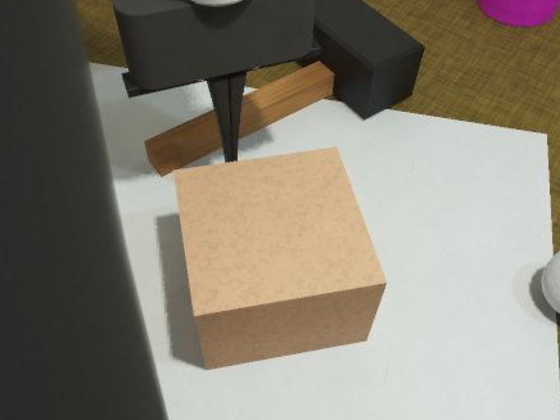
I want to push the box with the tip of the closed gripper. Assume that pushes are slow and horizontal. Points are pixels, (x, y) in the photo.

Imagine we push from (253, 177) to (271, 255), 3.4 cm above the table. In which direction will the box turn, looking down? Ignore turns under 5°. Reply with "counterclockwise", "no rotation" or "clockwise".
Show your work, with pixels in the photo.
In the photo, it goes mostly down.
The center of mass is at (272, 257).
The push's line passes through the center of mass.
Pushing down, through the center of mass, slides it with almost no turn.
Answer: no rotation
